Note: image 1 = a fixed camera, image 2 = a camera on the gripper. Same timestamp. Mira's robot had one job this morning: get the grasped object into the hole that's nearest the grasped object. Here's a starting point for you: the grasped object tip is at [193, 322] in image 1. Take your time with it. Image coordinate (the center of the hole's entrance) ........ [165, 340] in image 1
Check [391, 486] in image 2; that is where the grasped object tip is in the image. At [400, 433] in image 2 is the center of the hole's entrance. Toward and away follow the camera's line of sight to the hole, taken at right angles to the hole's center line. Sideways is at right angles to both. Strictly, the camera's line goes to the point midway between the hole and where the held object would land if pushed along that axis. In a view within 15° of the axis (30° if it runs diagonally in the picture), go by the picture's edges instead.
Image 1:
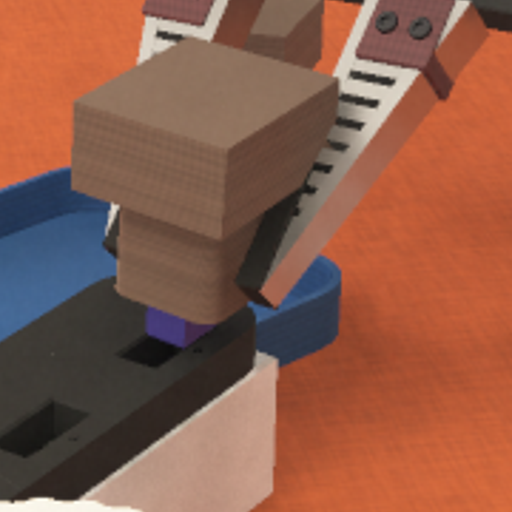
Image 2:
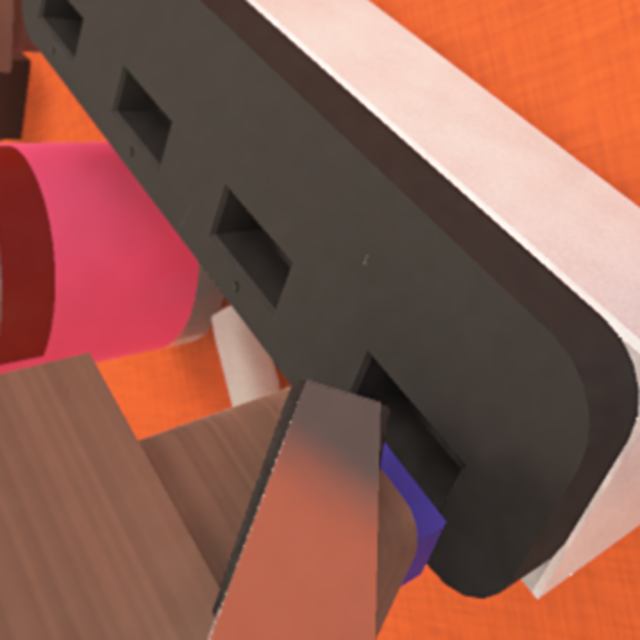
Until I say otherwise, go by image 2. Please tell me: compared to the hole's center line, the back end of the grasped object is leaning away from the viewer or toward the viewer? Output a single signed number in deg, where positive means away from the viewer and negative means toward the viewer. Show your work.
If it were straight, the grasped object would be seen about 53° from end-on
It's seen about 57° from end-on
Its back end leans 57 - 53 = 4° away from the viewer, so its leading end points toward the viewer
Answer: +4

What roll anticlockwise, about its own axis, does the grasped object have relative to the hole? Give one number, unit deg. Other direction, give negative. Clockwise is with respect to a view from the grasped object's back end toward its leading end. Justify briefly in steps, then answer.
Across its leading end, its midline runs from [351, 432] to [435, 544]
Matched to the hole, that would run from [351, 432] to [435, 544]
So it's rolled about 0°
Answer: 0
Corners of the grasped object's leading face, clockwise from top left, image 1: [148, 334], [202, 297], [237, 310], [183, 348]
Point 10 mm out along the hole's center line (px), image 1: [165, 301]
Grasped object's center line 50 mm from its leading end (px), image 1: [205, 119]
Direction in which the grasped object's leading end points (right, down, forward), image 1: [0.03, 0.80, 0.59]
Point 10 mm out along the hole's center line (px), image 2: [347, 454]
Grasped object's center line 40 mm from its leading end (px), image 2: [103, 624]
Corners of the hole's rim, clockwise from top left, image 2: [368, 356], [460, 464], [434, 515], [347, 406]
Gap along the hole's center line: 3.8 mm
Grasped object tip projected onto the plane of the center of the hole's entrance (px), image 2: [410, 477]
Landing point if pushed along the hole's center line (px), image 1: [193, 337]

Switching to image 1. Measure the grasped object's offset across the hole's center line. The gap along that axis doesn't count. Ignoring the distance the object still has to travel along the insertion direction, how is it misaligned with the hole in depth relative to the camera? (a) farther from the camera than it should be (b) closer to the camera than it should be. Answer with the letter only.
a

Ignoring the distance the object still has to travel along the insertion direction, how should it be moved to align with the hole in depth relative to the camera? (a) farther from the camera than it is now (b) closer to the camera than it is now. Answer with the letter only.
b

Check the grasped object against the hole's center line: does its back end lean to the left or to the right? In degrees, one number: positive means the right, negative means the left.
+3

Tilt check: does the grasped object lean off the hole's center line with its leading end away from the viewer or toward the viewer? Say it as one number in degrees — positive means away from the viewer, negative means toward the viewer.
+3

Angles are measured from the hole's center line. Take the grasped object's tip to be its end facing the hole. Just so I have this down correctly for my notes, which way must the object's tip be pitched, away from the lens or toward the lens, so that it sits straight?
Toward

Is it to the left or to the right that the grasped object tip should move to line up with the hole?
Left

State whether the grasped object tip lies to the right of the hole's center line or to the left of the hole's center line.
Right
